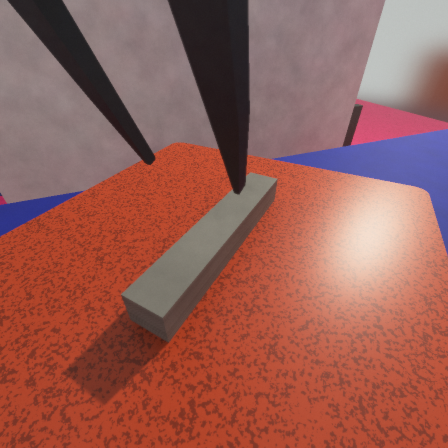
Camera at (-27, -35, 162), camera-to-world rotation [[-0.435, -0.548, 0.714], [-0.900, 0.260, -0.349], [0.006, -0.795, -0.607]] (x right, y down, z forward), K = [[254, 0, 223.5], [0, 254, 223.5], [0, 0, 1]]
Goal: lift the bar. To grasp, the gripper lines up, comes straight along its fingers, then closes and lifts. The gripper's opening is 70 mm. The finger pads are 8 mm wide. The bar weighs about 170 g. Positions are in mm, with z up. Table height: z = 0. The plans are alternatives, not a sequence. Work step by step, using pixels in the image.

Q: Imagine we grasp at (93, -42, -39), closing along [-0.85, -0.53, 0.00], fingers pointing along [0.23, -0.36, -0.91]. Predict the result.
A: Open fingertips: (137, 315) and (201, 358)
Their height above the table: -39 mm
Way in: a finger hits the table at (178, 358).
Answer: A finger hits the table on the way in.

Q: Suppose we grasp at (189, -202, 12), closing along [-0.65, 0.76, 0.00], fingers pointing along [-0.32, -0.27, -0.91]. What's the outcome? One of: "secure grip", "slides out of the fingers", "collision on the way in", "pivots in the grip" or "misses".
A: Open fingertips: (261, 202) and (277, 175)
Their height above the table: 12 mm
Way in: a finger hits the bar at (253, 187).
Answer: collision on the way in
